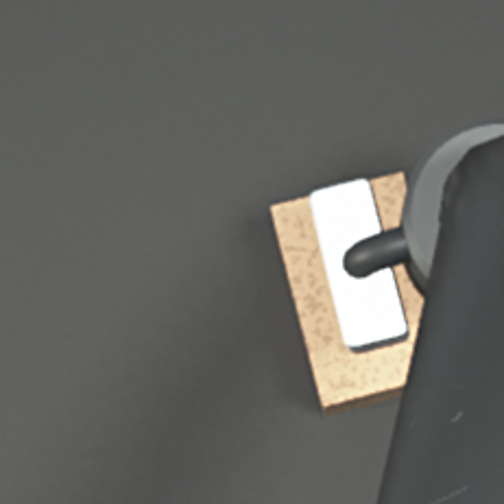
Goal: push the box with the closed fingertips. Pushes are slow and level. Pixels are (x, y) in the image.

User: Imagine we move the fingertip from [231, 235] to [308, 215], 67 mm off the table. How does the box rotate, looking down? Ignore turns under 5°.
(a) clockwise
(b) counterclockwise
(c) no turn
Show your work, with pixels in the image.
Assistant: In the image, it goes mostly right.
The center of mass is at [362, 300]. Projected to the push's height, it's at [362, 291].
The push's line passes above the center of mass.
Pushing right, above the center of mass, turns it clockwise.
Answer: a
